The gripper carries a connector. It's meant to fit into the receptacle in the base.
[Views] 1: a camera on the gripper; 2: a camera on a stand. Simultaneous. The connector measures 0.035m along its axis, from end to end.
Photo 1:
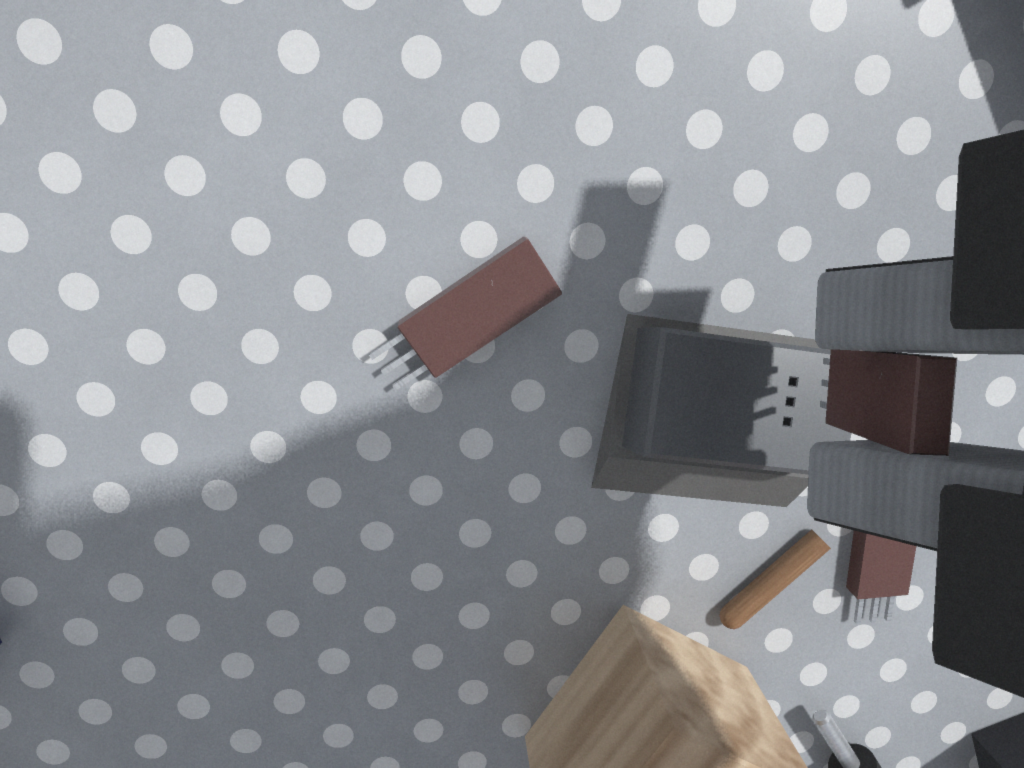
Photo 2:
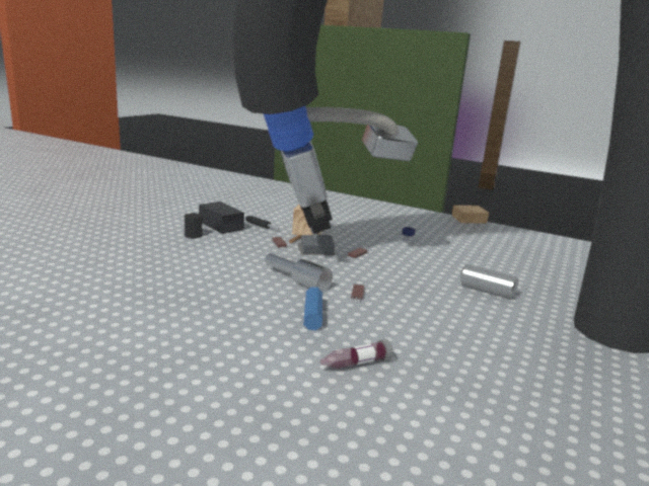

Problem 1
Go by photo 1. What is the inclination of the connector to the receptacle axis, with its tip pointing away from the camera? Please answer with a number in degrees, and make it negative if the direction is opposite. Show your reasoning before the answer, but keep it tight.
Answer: If it were straight, the connector would be seen about 31° from end-on
It's seen about 20° from end-on
Its tail end leans 31 - 20 = 11° toward the camera, so its tip points away from the camera
So: +11

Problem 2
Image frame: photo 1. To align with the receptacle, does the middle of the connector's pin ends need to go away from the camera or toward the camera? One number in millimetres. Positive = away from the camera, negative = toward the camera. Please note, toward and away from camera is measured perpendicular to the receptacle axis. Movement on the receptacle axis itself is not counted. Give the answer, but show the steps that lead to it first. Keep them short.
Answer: Photo 1: tip at [824, 382], receptacle at [790, 401]
Photo 2: tip at [314, 236], receptacle at [313, 240]
Let g be the gap along the axis, d the offset away from photo 1's camera, and s the offset downward in photo 1
s ≈ -4.0 mm
In photo 1 it looks 4.6 mm out along the axis: 0.49 g + 0.87 d + 0.03 s = 4.6
In photo 2 it looks 4.4 mm out along the axis: 0.83 g - 0.11 d + 0.55 s = 4.4
Solving: g = 8.1 mm, d = 0.9 mm
So: -0.9

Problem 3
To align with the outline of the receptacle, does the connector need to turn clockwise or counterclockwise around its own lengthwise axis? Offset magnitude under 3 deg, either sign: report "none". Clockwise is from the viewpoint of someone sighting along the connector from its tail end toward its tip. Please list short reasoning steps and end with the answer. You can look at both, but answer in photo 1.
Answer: Across its tip, its midline runs from [823, 407] to [826, 357]
Matched to the receptacle, that would run from [820, 407] to [828, 357]
So it's rolled about 5° counterclockwise
So: clockwise

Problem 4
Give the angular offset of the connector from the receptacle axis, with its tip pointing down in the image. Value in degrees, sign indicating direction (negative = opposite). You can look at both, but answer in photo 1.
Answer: -3
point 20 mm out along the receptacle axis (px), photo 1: [860, 413]
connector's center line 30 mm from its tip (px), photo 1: [914, 402]
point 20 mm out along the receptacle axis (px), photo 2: [315, 226]
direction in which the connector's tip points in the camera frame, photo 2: [-0.30, 0.83, 0.48]
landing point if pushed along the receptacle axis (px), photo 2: [313, 242]
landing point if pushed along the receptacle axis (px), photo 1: [798, 379]

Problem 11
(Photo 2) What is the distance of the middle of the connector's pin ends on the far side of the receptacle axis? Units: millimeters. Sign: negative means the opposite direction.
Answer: -4.1

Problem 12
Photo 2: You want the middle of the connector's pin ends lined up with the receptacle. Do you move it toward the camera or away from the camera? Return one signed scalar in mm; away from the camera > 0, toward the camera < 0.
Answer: +4.1
